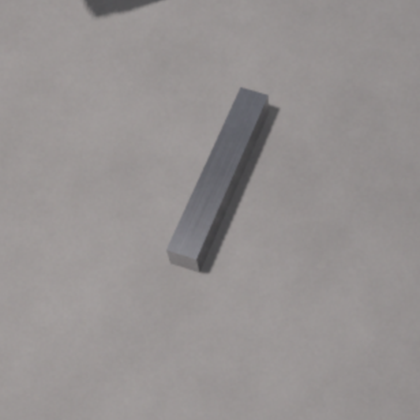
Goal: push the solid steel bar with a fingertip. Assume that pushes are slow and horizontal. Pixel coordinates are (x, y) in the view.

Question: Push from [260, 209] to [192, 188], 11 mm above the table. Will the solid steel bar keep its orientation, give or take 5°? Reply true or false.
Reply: false
